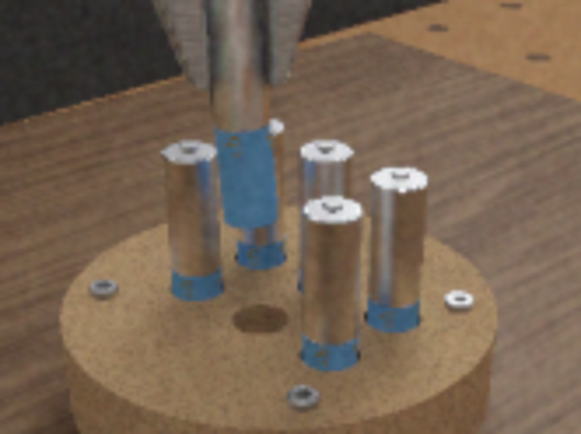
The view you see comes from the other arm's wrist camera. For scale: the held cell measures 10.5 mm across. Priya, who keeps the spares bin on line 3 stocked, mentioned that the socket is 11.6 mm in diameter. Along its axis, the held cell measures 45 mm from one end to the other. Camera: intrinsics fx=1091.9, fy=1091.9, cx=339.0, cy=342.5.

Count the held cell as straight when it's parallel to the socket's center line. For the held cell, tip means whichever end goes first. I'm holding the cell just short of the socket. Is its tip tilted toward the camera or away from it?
Toward the camera.
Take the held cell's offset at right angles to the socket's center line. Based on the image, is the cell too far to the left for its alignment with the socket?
Yes
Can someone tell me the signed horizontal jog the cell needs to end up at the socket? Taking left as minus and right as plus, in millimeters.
+1.2 mm
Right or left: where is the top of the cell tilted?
left
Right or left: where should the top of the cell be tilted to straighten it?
right
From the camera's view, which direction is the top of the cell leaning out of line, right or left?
Left
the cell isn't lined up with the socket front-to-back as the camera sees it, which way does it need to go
forward, toward the camera
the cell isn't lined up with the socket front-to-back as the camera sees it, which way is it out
back, away from the camera
